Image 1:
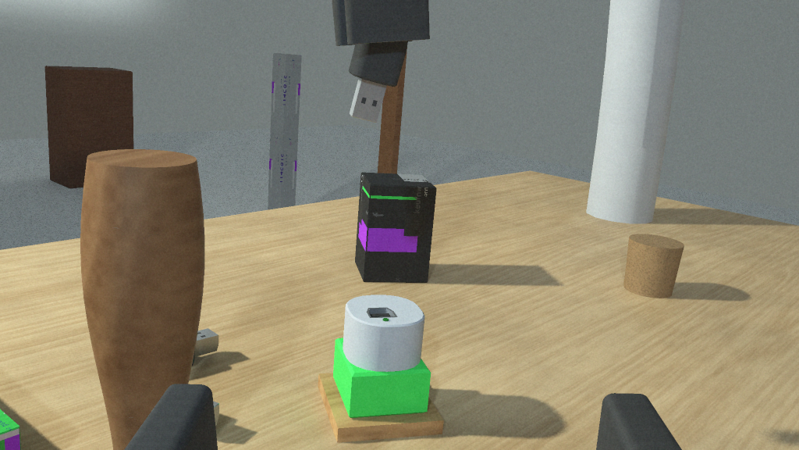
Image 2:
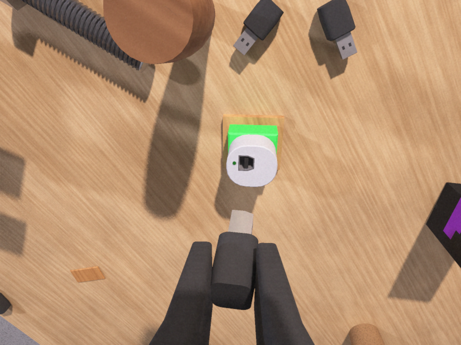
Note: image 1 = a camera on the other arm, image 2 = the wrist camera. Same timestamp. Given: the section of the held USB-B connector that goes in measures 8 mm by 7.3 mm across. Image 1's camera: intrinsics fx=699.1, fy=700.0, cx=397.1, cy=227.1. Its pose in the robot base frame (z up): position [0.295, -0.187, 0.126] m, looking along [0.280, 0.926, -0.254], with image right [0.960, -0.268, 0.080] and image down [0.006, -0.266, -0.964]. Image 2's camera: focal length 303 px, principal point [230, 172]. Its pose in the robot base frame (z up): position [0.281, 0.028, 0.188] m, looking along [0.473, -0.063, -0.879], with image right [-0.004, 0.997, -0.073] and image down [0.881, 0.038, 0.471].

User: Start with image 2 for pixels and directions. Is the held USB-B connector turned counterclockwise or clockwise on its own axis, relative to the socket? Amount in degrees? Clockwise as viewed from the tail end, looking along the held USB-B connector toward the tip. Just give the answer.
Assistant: 0°

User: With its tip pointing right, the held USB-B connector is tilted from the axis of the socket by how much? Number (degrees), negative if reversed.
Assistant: 4

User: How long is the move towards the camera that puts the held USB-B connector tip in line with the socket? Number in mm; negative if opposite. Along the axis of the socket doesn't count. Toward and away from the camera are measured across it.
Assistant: -11

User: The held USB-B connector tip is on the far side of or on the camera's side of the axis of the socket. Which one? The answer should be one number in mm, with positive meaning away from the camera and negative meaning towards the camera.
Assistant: -11

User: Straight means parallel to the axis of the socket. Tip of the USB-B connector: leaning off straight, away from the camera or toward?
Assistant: Toward

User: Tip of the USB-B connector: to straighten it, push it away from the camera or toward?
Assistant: Away
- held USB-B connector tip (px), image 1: [361, 117]
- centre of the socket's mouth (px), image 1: [380, 312]
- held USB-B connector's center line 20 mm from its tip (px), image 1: [379, 53]
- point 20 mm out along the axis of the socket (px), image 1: [385, 256]
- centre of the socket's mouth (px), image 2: [246, 163]
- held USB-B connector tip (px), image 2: [242, 218]
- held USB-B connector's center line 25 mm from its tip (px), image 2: [233, 283]
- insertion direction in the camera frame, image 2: [0.07, -0.47, 0.88]
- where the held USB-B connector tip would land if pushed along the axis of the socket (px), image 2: [247, 145]
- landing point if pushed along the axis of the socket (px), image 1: [348, 313]

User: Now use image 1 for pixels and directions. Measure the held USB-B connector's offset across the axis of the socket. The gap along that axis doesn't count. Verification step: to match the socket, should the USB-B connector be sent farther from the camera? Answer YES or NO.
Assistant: YES
